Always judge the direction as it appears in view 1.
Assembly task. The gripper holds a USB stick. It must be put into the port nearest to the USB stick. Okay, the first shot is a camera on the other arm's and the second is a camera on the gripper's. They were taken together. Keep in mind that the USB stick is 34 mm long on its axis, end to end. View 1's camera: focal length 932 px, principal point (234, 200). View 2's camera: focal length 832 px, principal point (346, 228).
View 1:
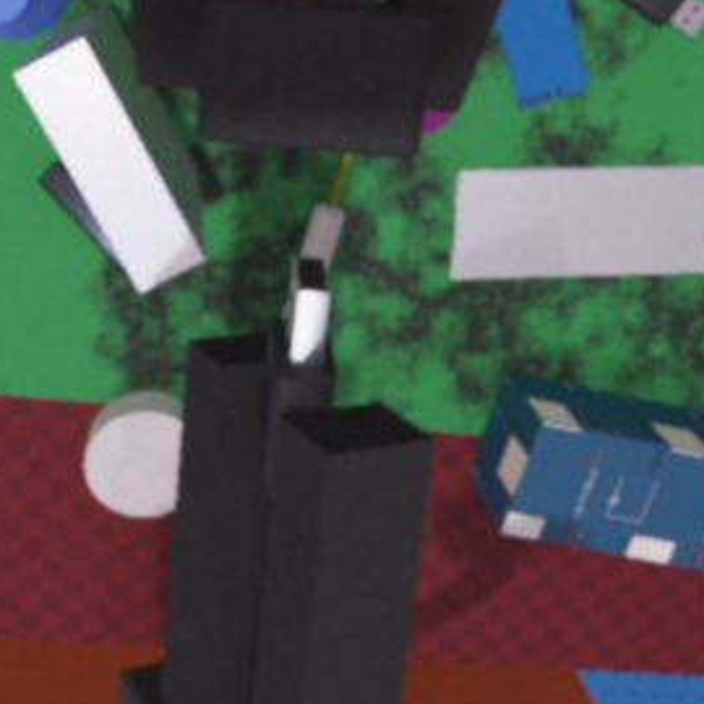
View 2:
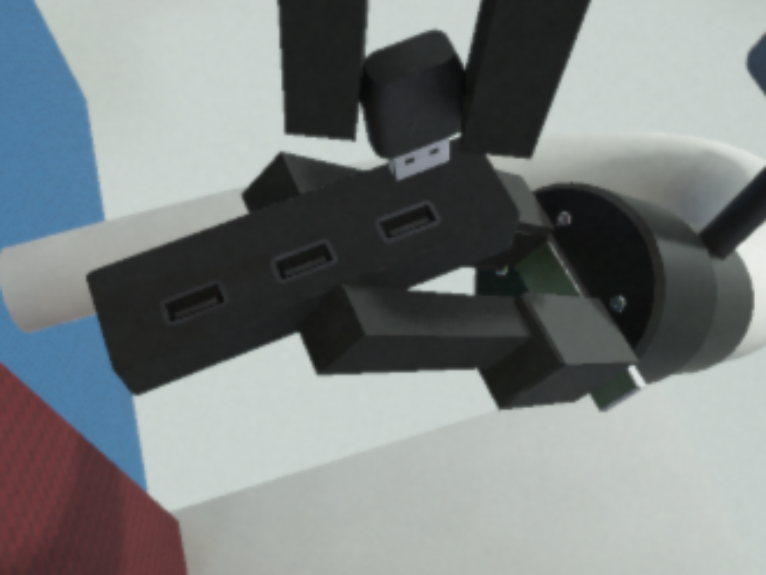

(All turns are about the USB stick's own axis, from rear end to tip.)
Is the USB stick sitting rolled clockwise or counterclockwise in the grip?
clockwise

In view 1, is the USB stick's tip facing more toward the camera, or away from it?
toward

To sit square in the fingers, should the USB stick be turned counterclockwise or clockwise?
counterclockwise
